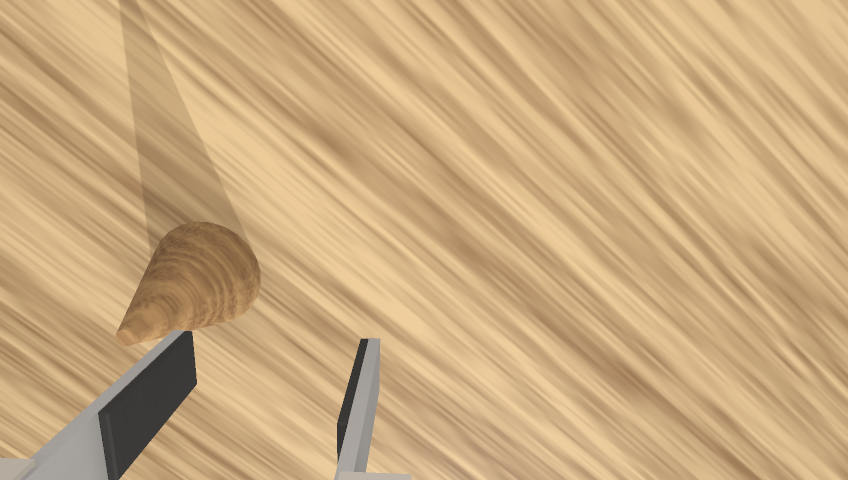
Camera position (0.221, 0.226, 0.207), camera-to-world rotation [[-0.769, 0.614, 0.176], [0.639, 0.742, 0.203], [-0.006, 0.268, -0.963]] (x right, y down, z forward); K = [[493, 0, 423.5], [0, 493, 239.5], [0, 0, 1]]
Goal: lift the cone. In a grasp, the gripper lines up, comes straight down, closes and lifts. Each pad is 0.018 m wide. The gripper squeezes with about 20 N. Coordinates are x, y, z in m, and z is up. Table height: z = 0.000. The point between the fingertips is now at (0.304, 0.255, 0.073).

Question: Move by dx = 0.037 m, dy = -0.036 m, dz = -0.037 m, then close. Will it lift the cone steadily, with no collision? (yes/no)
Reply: yes
